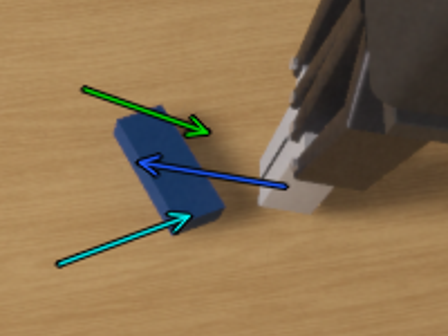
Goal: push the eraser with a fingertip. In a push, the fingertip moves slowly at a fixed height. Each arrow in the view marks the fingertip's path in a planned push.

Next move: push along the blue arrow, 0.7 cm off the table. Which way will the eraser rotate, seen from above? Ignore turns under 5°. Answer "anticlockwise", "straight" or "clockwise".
clockwise
